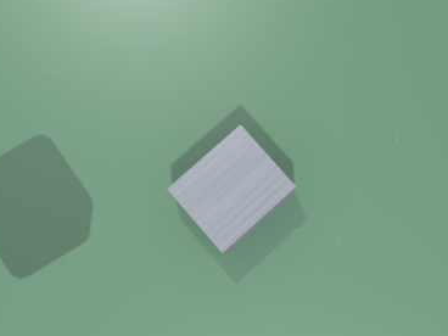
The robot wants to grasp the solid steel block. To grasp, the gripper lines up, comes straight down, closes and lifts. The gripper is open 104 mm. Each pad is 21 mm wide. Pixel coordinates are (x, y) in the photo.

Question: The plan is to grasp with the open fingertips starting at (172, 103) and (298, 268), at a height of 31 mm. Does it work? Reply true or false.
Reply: false
